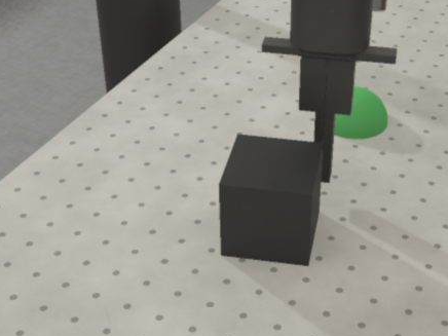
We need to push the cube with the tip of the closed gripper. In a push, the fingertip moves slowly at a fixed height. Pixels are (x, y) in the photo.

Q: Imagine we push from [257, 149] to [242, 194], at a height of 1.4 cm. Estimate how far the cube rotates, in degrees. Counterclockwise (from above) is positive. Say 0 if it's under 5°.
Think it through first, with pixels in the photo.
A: In the photo, it goes mostly down.
The center of mass is at [272, 198]. Projected to the push's height, it's at [272, 216].
The push's line passes left of the center of mass.
Pushing down, left of the center of mass, turns it counterclockwise.
Answer: 12
